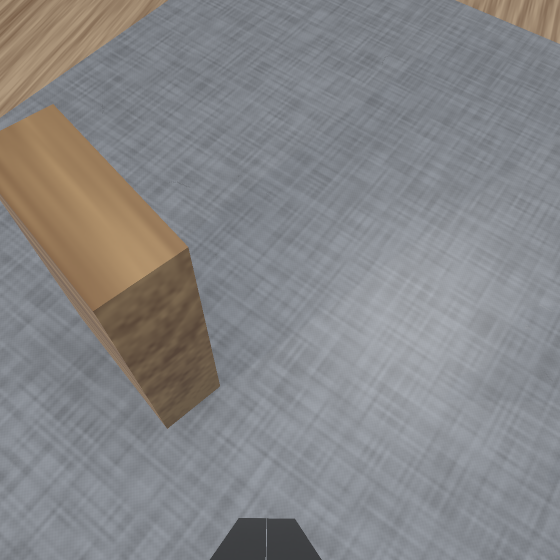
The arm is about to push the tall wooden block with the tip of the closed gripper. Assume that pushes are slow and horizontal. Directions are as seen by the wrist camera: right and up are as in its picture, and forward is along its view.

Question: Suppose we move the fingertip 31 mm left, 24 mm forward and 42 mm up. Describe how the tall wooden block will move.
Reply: It slides along with almost no turn.

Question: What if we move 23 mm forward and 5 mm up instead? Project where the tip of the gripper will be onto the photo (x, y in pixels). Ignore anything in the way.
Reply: (268, 471)

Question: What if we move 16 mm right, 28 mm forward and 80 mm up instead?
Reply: (321, 221)
